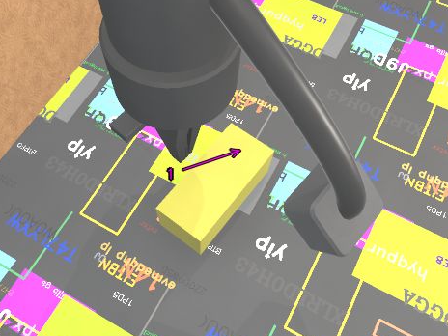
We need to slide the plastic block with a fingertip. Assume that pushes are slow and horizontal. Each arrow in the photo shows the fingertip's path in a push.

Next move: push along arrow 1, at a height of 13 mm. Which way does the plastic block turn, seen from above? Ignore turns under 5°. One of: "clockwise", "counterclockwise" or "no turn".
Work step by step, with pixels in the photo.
The push goes from [183, 169] to [239, 150].
In the photo, it goes mostly right.
The center of mass is at [215, 188].
The push's line passes above the center of mass.
Pushing right, above the center of mass, turns it clockwise.
Answer: clockwise
